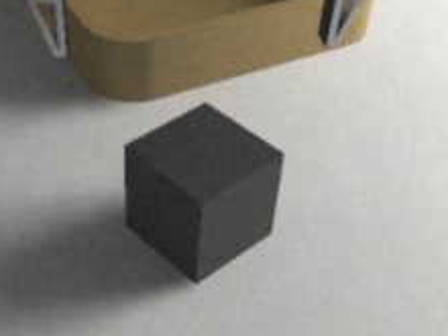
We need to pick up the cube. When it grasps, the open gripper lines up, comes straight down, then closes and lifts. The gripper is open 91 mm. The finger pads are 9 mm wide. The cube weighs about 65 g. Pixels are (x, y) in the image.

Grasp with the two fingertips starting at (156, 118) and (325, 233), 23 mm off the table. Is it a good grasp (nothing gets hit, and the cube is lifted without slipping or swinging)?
Yes
